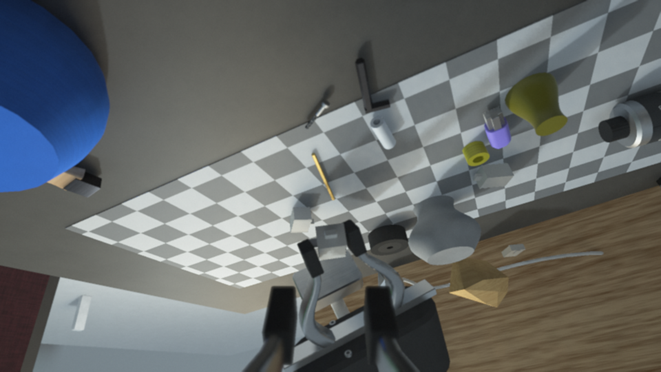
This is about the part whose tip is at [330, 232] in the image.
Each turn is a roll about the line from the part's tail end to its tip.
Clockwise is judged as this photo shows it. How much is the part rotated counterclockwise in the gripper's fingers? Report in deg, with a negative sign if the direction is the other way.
-18
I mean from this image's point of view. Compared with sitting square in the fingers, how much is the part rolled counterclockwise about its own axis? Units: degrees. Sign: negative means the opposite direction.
-18
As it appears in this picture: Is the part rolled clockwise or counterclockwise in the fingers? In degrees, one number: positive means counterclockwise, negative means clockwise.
-18
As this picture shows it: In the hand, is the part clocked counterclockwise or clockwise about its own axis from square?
Clockwise
